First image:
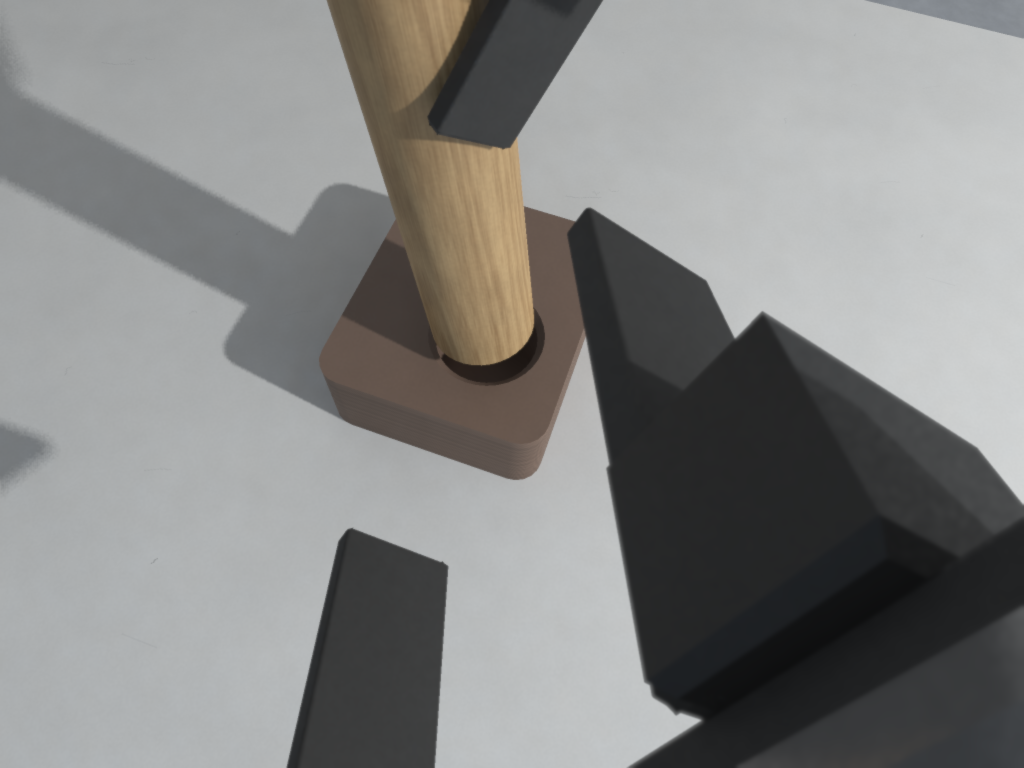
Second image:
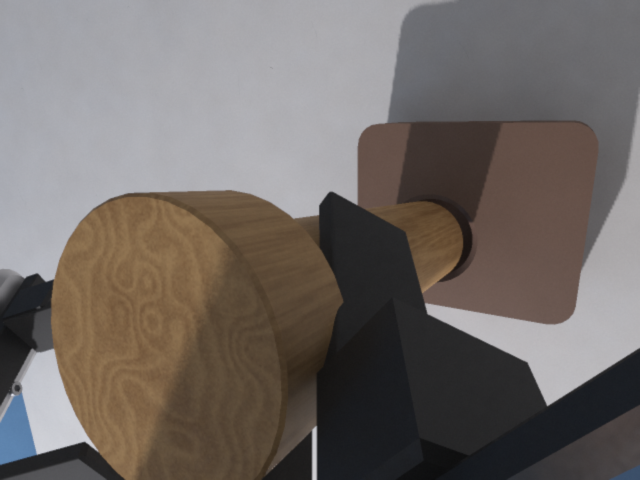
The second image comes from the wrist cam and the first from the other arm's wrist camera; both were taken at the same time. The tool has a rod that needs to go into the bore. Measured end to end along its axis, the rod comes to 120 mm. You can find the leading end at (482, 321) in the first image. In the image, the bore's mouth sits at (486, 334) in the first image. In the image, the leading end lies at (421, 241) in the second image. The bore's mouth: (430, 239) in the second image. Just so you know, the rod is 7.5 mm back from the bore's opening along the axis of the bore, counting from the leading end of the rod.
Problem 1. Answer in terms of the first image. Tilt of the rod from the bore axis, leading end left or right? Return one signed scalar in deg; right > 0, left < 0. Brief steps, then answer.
Leading end at (482, 321)
50 mm back along its center line: (454, 183)
If it were straight, that would be at (484, 191)
The difference has a component of 29.8 px left
At about 4.74 px/mm, that's 29.8 / 4.74 = 6.3 mm
Its back end leans asin(6.3 / 50) = 7° that way, so its leading end points right
=> 7
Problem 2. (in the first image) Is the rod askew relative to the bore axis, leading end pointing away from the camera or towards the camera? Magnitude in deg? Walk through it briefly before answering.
If it were straight, the rod would be seen about 33° from end-on
It's seen about 36° from end-on
Its back end leans 36 - 33 = 3° away from the camera, so its leading end points towards the camera
=> 3 deg towards
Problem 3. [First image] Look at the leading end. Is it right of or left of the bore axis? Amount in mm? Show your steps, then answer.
Leading end at (482, 321), bore at (486, 334)
Gap along the axis ≈ 7.5 mm
Pushed straight in, it lands at (482, 335)
Its miss has a component of 4.3 px left
Scale that way ≈ 3.53 px/mm
Offset = 4.3 / 3.53 = 1.2 mm
=> 1.2 mm left
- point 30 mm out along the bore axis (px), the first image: (488, 269)
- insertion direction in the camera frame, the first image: [-0.04, 0.47, 0.88]
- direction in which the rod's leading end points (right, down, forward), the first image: [0.08, 0.51, 0.86]
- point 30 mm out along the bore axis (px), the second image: (403, 262)
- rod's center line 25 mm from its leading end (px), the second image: (398, 251)
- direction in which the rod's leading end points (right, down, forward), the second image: [0.46, -0.13, 0.88]
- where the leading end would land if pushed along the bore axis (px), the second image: (427, 236)
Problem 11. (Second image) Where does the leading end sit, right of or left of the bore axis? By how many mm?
1.0 mm left
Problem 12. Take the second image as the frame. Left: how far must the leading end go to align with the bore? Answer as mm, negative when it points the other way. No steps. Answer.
-1.0
